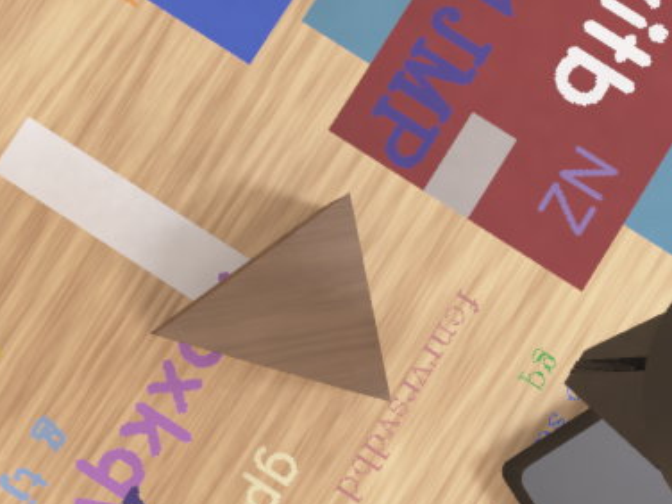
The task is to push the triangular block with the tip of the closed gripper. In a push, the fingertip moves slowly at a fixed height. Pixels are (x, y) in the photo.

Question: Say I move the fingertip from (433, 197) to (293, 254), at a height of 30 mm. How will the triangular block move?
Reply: It slides, and turns counterclockwise by about 35° (seen from above).
